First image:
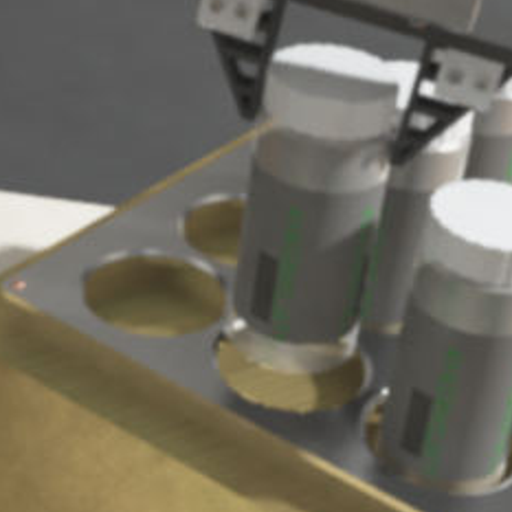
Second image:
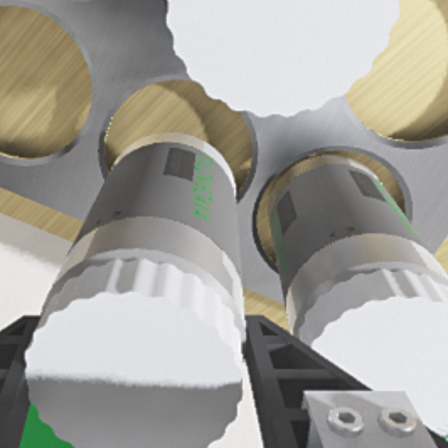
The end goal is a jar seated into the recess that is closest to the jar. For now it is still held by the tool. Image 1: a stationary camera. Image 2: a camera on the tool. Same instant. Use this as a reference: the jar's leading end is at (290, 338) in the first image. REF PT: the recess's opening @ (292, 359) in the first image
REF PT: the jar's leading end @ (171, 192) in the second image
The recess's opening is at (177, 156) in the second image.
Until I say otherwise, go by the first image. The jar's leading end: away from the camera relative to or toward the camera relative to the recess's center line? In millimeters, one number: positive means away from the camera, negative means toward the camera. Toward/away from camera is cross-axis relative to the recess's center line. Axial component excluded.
-8.1
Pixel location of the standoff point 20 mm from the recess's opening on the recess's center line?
(300, 312)
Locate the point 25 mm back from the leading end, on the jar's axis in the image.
(301, 276)
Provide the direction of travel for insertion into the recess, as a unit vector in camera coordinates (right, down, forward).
[-0.13, 0.86, 0.49]
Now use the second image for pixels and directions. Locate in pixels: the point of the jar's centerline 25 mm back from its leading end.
(164, 223)
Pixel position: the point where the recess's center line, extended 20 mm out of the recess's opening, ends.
(173, 175)
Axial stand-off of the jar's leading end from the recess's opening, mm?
14.3 mm
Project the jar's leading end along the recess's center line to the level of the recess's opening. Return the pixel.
(174, 178)
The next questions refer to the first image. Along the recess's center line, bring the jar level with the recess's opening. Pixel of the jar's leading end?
(284, 372)
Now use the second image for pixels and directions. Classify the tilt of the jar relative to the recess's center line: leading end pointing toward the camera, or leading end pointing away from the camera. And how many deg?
0°
